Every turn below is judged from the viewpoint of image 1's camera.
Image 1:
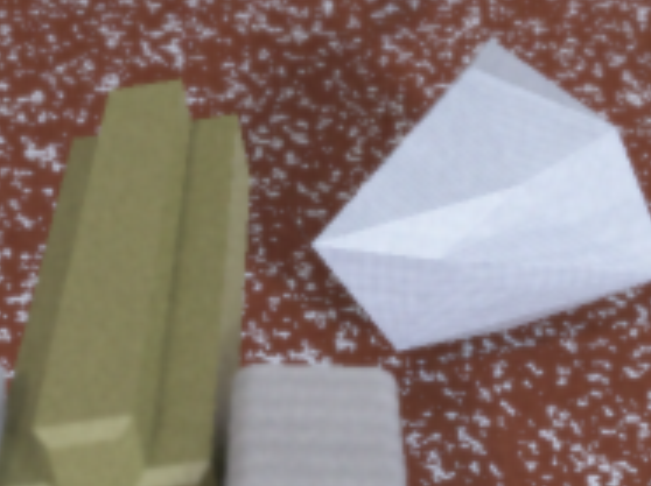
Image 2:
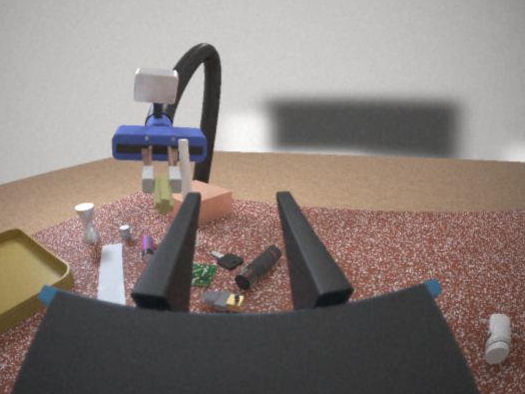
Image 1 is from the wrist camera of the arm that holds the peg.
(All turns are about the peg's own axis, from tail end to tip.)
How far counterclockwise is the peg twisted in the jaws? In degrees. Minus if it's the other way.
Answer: 12

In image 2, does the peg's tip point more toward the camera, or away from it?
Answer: toward

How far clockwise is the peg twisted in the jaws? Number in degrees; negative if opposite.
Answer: -12
